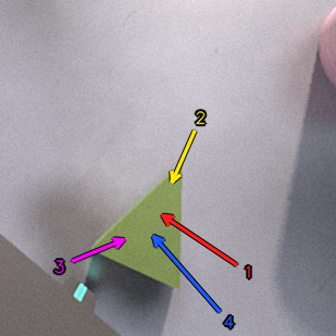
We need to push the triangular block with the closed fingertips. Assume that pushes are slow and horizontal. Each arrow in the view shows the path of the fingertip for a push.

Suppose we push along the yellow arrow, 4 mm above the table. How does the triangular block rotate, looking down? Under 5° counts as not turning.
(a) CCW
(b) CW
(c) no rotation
c
